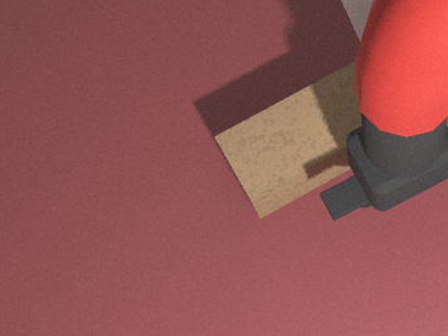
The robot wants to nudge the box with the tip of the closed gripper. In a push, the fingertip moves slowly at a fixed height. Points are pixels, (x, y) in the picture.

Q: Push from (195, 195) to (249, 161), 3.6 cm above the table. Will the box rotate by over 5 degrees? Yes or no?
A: No
